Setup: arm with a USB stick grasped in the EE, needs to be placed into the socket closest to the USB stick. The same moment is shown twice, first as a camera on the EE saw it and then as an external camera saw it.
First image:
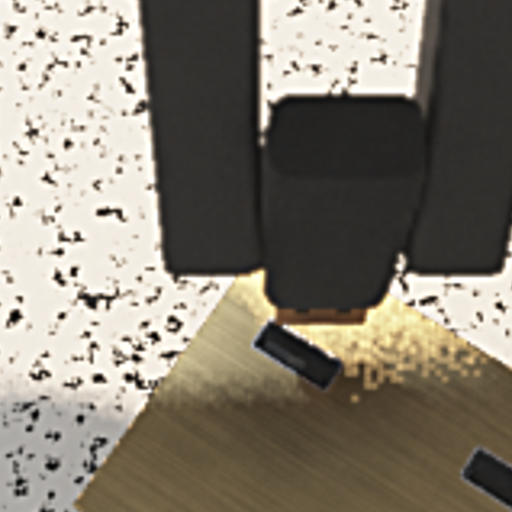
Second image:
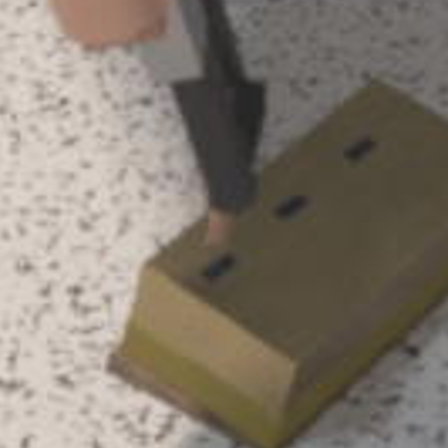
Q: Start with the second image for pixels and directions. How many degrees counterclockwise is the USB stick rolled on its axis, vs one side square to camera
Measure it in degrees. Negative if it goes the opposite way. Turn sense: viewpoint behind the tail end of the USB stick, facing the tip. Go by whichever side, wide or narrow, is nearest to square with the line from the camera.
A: 7
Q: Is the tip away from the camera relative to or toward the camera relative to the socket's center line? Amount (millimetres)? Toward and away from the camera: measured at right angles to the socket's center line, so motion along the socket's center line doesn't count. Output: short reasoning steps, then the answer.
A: The second image: tip at [216, 228], socket at [218, 267]
The first image: tip at [320, 310], socket at [297, 354]
Let g be the gap along the axis, d the offset away from the second image's camera, and s the offset to the right in the second image
s ≈ -2.9 mm
In the second image it looks 9.6 mm out along the axis: 0.73 g + 0.68 d = 9.6
In the first image it looks 2.4 mm across the axis (right is positive): 1.0 d - 0.02 s = 2.4
Solving: g = 11.0 mm, d = 2.3 mm
Final answer: 2.3 mm away
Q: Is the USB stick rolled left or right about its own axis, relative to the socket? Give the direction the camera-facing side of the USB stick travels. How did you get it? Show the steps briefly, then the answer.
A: Across its tip, its midline runs from [208, 227] to [225, 230]
Matched to the socket, that would run from [209, 224] to [223, 233]
So it's rolled about 33° right
Final answer: right
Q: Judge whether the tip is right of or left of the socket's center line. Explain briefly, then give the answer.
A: Tip at [216, 228], socket at [218, 267]
Gap along the axis ≈ 10.9 mm
Pushed straight in, it lands at [209, 258]
Its miss has a component of 11.1 px left
Scale that way ≈ 3.79 px/mm
Offset = 11.1 / 3.79 = 2.9 mm
Final answer: left
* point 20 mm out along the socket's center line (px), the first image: [302, 304]
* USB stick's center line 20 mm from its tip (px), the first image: [329, 249]
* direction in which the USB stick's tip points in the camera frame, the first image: [0.00, 0.31, 0.95]
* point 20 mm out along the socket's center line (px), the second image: [232, 212]
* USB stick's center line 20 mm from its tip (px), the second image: [230, 172]
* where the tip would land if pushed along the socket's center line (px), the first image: [316, 336]
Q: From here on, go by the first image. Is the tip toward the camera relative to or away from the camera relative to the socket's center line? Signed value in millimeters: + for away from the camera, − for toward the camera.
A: 3.0
